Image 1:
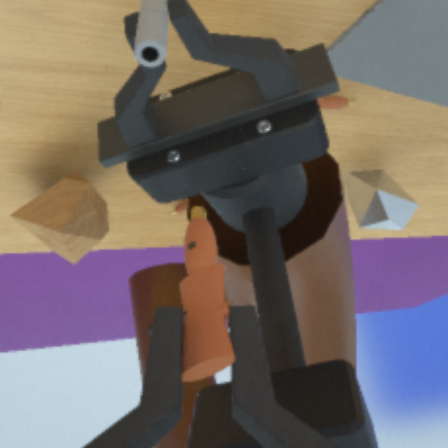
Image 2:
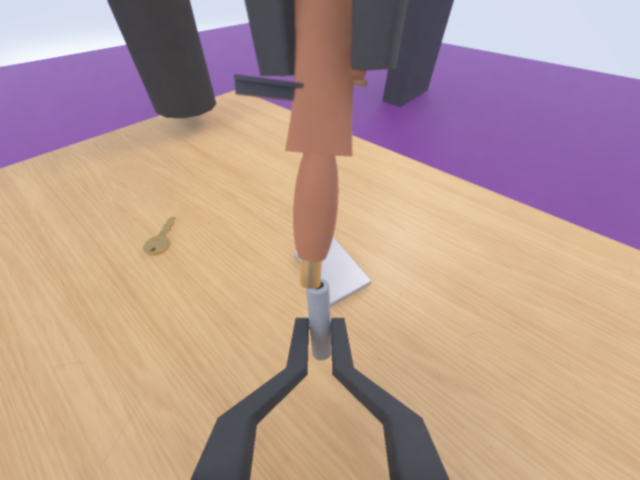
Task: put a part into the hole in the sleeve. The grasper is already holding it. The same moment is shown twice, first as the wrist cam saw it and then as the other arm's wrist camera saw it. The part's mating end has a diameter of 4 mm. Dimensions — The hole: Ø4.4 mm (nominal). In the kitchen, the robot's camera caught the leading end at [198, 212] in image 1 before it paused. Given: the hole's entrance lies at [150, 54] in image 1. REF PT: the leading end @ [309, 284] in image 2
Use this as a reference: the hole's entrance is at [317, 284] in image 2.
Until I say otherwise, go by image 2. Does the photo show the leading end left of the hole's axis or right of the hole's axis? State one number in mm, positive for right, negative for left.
-1.9
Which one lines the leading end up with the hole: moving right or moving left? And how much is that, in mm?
1.9 mm right
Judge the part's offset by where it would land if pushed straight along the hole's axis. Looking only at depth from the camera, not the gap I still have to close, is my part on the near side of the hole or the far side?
It's on the near side.
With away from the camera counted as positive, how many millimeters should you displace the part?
32.5 mm
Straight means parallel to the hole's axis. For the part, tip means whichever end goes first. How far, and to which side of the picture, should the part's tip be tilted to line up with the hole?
8° to the right
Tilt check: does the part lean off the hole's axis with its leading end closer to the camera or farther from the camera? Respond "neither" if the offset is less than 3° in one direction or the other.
closer
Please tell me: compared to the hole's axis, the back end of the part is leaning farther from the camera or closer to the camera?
farther
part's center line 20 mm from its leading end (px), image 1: [201, 264]
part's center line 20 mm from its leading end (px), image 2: [317, 178]
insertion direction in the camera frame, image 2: [0.05, 0.86, 0.51]
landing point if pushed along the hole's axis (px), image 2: [317, 371]
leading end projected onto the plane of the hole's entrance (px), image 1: [197, 139]
